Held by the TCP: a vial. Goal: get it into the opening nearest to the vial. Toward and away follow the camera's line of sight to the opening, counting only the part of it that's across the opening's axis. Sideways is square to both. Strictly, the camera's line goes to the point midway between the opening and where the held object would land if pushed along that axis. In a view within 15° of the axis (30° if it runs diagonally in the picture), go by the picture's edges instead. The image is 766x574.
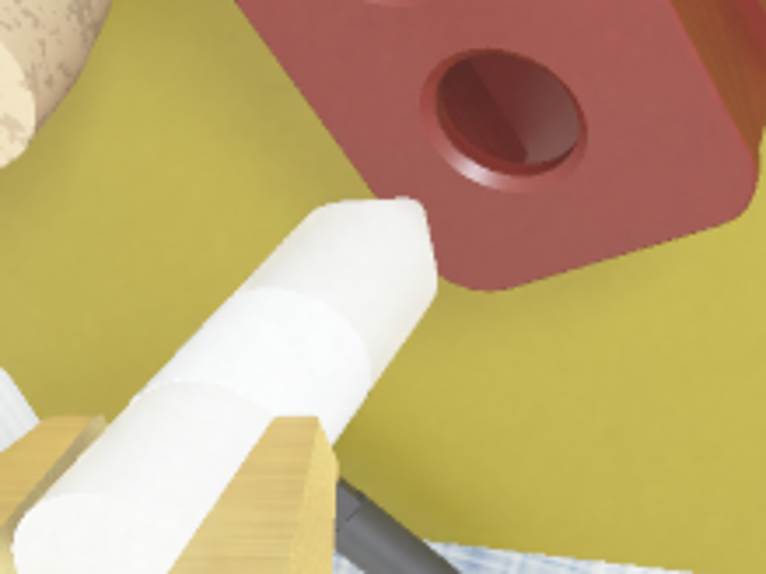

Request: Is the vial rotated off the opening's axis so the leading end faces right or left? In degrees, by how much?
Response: 5 degrees right
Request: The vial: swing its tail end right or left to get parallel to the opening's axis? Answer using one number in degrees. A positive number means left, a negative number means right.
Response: -5
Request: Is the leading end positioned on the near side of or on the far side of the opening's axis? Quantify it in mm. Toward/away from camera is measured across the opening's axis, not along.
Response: 4 mm to the far side
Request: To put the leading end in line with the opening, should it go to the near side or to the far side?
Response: near side
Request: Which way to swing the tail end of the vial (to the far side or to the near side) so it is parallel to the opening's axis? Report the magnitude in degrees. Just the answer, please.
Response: 7 degrees to the far side
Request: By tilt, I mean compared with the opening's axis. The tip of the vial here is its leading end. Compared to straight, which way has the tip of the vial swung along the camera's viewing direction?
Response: Away from the camera
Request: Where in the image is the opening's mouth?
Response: (504, 122)
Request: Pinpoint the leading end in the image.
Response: (408, 213)
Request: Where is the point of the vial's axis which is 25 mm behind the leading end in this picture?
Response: (310, 333)
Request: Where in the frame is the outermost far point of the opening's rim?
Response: (478, 172)
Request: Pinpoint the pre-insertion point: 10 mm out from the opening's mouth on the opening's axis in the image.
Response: (480, 171)
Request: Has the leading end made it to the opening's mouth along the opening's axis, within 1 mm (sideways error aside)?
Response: no
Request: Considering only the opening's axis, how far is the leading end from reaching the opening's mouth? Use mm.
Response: 17 mm
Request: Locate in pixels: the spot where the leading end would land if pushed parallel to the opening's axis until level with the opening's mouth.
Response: (454, 126)
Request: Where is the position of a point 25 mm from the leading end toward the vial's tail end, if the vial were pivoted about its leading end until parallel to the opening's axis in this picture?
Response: (324, 370)
